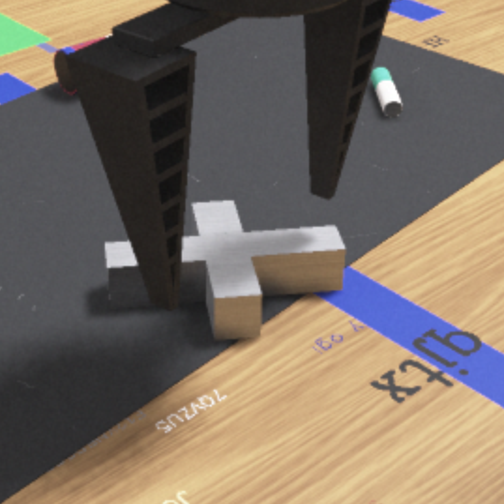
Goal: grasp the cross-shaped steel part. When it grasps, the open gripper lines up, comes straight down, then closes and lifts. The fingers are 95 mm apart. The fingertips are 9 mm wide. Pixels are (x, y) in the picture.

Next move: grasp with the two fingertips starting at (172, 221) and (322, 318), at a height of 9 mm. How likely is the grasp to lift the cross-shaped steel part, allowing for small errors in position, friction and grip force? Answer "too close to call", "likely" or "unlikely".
too close to call
